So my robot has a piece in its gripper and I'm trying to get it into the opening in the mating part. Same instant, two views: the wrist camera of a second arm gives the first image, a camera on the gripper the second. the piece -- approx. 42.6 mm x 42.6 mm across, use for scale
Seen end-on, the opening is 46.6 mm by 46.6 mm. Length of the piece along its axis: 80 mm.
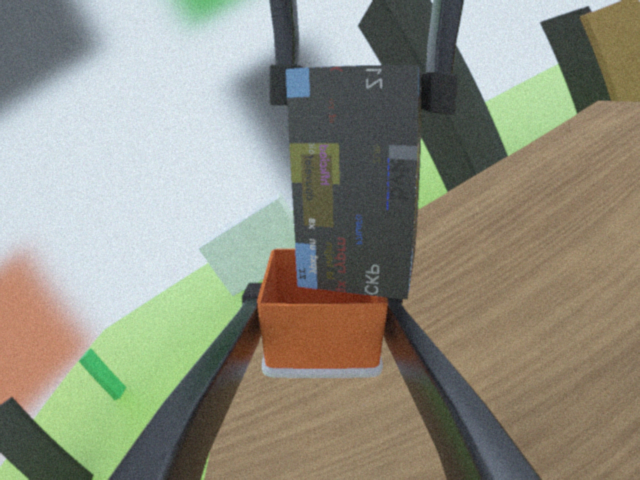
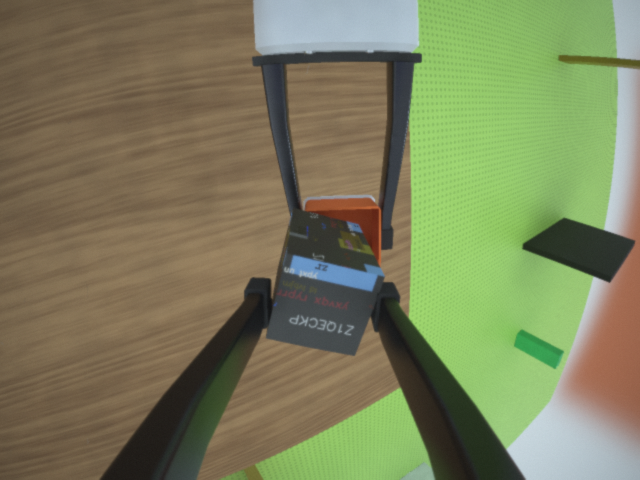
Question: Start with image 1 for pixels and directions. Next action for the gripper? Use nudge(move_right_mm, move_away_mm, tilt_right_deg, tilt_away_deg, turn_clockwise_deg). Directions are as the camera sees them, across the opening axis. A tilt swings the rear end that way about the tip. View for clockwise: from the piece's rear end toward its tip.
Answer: nudge(-16.9, -1.3, 2, -2, -17)
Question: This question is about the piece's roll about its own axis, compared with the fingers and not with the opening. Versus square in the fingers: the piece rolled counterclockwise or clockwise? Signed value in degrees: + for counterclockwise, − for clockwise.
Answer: -13
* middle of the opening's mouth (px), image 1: (322, 273)
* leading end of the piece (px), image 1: (362, 268)
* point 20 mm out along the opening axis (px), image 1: (322, 229)
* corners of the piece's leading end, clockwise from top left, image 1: (328, 244), (415, 252), (407, 299), (297, 286)
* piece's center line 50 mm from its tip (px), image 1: (363, 150)
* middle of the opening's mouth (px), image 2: (343, 244)
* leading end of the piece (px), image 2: (317, 247)
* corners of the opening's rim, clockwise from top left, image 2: (305, 211), (379, 208), (378, 276), (309, 279)
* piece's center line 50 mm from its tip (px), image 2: (320, 280)
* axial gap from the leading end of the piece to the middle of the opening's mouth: 2.2 mm
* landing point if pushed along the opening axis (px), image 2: (317, 246)
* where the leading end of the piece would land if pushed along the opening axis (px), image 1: (362, 272)
